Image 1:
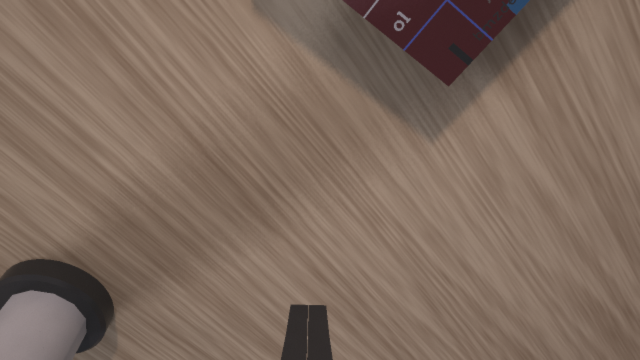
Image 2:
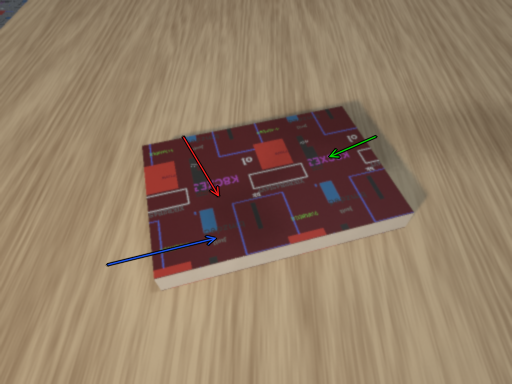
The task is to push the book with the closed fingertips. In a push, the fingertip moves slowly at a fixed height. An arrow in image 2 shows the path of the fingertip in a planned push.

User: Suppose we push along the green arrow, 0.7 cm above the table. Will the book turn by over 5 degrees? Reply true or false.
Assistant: false
